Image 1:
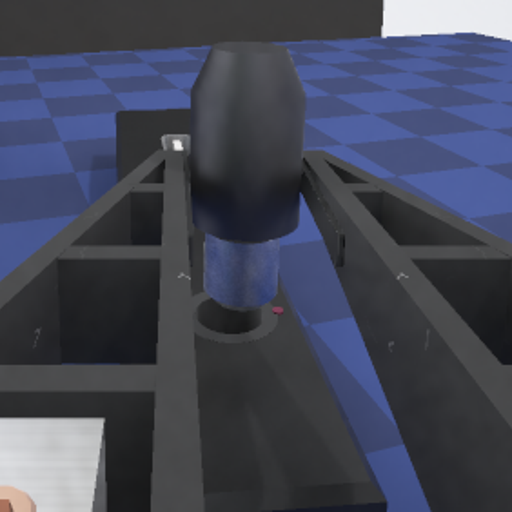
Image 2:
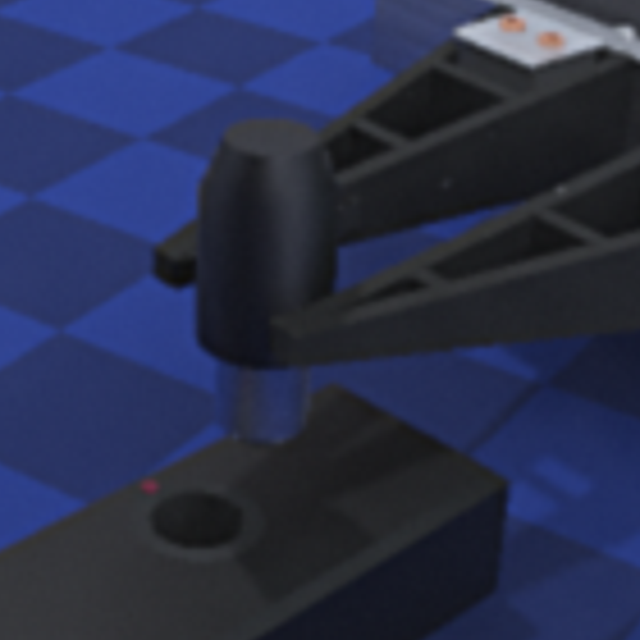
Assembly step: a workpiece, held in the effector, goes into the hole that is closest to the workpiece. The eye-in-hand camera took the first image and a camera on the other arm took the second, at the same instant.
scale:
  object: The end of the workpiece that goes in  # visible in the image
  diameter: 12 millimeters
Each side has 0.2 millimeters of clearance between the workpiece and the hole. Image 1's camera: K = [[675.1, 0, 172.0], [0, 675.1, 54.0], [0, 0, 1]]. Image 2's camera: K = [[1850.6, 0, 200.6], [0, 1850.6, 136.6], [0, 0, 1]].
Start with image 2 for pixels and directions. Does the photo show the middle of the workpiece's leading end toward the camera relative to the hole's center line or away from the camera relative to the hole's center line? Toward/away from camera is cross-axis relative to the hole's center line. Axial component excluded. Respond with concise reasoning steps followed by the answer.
Image 2: lower end at [260, 428], hole at [197, 520]
Image 1: lower end at [239, 297], hole at [229, 314]
Let g be the gap along the axis, d the offset away from image 2's camera, and s the offset to the right in image 2
s ≈ 7.4 mm
In image 2 it looks 12.1 mm out along the axis: 0.81 g + 0.59 d - 0.01 s = 12.1
In image 1 it looks 2.7 mm out along the axis: 0.85 g - 0.31 d - 0.43 s = 2.7
Solving: g = 9.6 mm, d = 7.4 mm
=> away
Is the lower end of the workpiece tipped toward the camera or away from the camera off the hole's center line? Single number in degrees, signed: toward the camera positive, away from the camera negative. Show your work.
If it were straight, the workpiece would be seen about 57° from end-on
It's seen about 57° from end-on
Its tail end leans 57 - 57 = 0°
=> 0
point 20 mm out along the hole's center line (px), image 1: [231, 211]
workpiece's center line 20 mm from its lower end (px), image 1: [244, 180]
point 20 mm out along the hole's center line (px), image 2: [203, 387]
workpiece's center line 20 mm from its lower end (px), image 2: [265, 292]
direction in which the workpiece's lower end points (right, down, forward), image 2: [-0.02, 0.91, 0.40]
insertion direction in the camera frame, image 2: [-0.04, 0.91, 0.41]
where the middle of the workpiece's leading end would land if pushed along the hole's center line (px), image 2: [256, 490]
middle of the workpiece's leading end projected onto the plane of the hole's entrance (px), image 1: [238, 350]
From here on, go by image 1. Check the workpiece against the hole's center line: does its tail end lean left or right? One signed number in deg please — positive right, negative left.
+1
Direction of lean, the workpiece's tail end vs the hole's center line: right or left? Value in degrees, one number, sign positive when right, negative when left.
+1
